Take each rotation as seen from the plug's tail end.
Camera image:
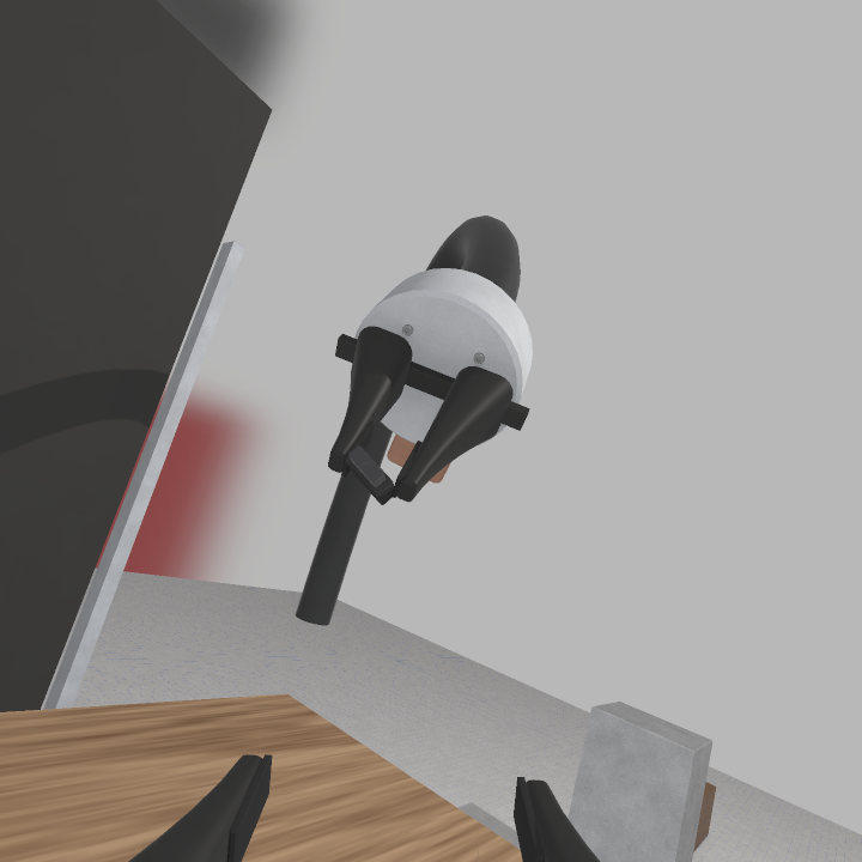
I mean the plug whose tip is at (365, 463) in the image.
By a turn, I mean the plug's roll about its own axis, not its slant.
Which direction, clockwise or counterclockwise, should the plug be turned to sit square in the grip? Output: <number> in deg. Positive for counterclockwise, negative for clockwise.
-24
